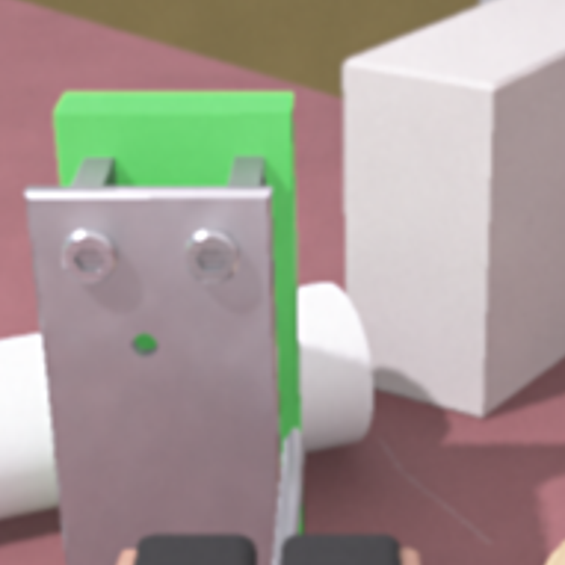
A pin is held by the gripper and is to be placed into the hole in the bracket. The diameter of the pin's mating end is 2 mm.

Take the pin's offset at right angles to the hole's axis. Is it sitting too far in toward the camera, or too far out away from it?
Too far out away from it

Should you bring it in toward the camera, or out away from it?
In toward the camera

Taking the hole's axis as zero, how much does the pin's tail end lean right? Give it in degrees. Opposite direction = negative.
0.2
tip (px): (296, 429)
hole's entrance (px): (144, 345)
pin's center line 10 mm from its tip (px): (291, 480)
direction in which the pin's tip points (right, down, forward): [0.00, -0.53, 0.85]
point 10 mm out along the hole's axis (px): (131, 392)
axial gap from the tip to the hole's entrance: 1.4 mm
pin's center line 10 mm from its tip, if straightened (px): (291, 479)
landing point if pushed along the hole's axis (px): (296, 422)
